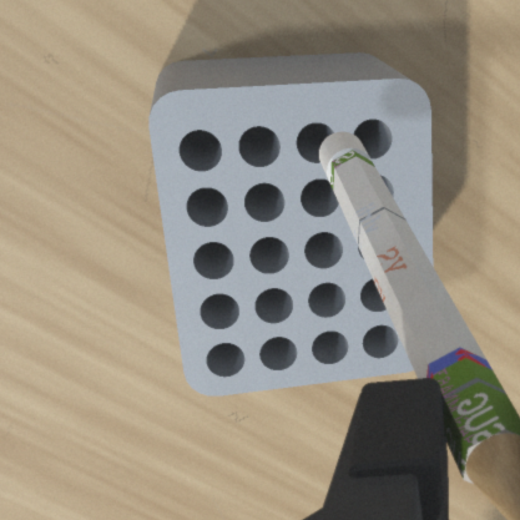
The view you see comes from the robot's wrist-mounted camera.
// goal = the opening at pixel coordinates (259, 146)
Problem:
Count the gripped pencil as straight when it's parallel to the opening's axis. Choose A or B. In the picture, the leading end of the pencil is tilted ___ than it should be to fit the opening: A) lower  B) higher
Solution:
B
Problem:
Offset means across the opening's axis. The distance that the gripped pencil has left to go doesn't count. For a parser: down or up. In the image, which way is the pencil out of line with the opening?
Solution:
up
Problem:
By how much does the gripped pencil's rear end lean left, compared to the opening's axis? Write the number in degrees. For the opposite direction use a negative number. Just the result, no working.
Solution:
-1
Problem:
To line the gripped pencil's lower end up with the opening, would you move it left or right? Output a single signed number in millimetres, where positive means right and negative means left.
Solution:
-14.2
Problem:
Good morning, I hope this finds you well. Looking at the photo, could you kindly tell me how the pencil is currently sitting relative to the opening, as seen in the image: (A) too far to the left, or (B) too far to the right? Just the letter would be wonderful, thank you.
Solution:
B
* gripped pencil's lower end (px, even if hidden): (340,151)
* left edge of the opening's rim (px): (238,148)
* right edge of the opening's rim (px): (280,145)
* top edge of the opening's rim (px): (257,126)
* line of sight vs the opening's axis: 13°
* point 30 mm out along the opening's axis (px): (270,178)
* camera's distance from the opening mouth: 21.3 cm
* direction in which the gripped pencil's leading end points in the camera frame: [-0.26, -0.52, 0.81]
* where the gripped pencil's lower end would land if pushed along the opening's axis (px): (319,122)
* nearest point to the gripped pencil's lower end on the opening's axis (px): (271,180)
